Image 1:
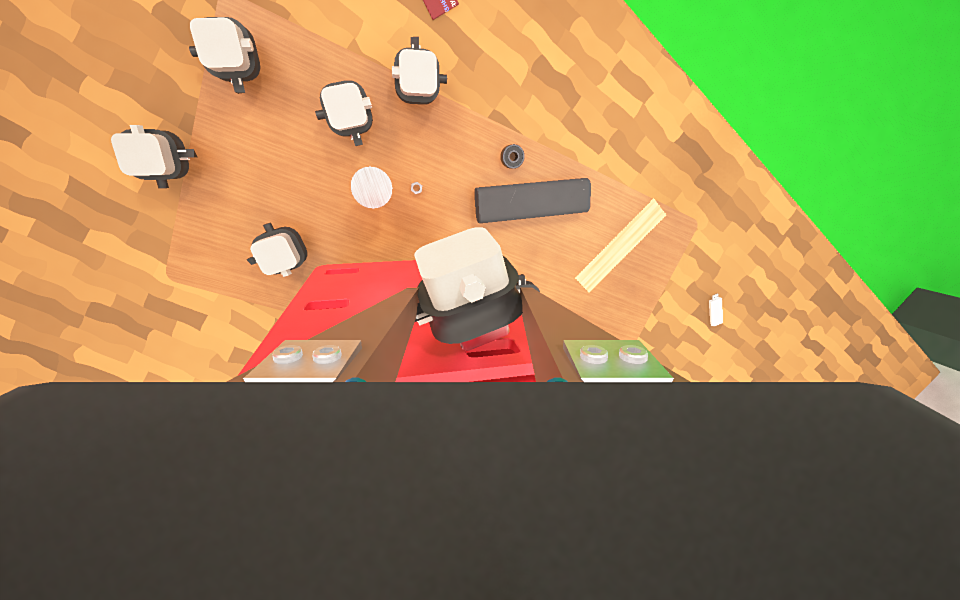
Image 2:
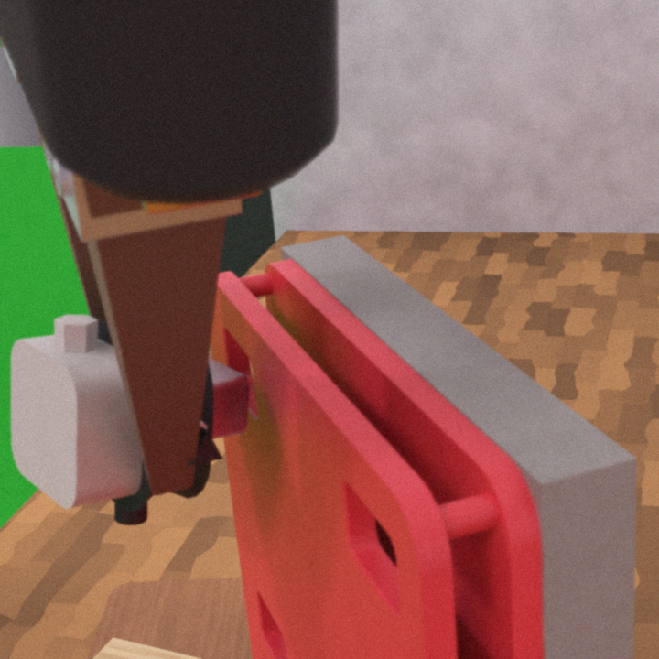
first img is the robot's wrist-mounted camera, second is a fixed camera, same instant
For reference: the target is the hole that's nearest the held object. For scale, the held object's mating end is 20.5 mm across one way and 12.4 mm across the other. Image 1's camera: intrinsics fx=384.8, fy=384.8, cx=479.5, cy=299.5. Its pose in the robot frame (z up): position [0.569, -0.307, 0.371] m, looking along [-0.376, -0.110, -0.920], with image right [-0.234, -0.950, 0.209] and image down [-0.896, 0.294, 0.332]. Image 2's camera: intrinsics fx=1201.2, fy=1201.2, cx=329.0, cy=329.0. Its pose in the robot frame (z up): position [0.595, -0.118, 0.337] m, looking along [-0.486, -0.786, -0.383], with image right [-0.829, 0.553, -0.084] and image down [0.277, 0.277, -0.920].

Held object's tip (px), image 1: [483, 334]
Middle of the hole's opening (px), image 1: [491, 347]
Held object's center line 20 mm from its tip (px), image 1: [470, 295]
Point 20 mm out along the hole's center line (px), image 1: [492, 301]
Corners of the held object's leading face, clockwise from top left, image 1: [458, 335], [500, 318], [510, 334], [464, 352]
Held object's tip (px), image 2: [222, 391]
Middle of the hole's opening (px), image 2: [240, 372]
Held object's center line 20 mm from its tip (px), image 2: [136, 406]
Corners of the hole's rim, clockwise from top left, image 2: [222, 325], [251, 361], [258, 422], [229, 382]
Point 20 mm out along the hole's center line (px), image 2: [146, 393]
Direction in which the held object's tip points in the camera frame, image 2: [0.79, -0.11, 0.60]
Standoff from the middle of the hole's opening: 5 mm
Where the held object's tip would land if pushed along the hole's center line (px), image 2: [245, 386]
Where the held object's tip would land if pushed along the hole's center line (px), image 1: [483, 345]
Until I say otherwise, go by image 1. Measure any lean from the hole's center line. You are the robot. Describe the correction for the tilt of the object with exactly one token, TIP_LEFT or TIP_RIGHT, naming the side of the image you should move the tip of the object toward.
TIP_LEFT
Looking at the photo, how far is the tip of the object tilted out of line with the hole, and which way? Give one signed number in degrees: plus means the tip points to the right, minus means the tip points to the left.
14.4°
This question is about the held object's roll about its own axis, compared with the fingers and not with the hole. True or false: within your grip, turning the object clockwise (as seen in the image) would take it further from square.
False
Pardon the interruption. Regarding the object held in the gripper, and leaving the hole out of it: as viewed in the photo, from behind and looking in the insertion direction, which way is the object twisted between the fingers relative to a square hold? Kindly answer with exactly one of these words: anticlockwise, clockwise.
anticlockwise
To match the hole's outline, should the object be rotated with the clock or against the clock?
with
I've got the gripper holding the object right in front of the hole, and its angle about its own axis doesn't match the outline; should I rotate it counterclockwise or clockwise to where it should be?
Rotate it 2.2° clockwise.
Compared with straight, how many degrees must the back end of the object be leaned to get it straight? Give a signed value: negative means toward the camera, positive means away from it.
+15.4°
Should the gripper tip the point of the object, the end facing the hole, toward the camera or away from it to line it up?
Toward the camera
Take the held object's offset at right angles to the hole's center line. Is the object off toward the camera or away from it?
away
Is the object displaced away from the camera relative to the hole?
Yes
